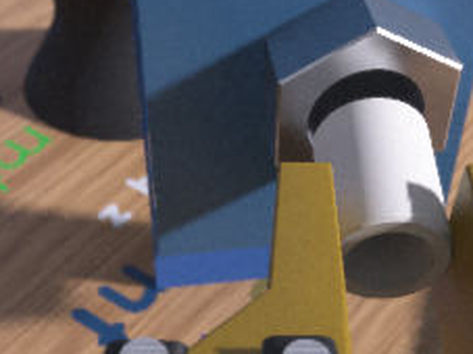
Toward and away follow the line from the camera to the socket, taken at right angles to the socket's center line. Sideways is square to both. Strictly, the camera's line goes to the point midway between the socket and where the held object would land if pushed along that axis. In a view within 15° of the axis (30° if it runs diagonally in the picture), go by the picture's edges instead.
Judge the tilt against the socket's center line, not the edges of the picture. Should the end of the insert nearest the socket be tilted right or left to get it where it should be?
left

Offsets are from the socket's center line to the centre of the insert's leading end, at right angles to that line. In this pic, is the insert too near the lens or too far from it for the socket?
Too far
